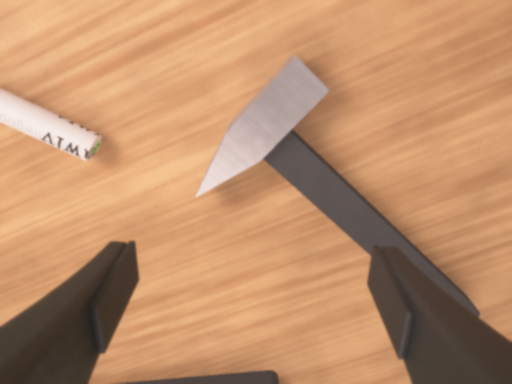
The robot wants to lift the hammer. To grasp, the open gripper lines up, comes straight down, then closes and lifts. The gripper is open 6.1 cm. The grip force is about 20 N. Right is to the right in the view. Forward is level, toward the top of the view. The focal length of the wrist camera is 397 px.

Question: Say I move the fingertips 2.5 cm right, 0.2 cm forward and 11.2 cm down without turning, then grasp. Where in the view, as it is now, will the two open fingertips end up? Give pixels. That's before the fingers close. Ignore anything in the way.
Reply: (246, 140) and (362, 143)

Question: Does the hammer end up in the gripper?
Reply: No

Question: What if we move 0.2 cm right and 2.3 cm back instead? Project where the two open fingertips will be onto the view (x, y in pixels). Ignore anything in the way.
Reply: (153, 329) and (366, 333)

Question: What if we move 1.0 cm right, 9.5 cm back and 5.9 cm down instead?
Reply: (213, 361) and (337, 363)

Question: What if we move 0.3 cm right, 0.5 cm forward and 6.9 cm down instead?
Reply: (189, 159) and (334, 162)

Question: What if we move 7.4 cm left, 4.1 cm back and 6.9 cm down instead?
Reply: (31, 254) and (162, 256)

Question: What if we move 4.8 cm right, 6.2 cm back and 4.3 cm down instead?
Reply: (296, 330) and (440, 332)

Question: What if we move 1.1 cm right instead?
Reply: (179, 260) and (410, 264)

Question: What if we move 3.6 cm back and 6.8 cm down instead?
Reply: (188, 247) and (322, 250)
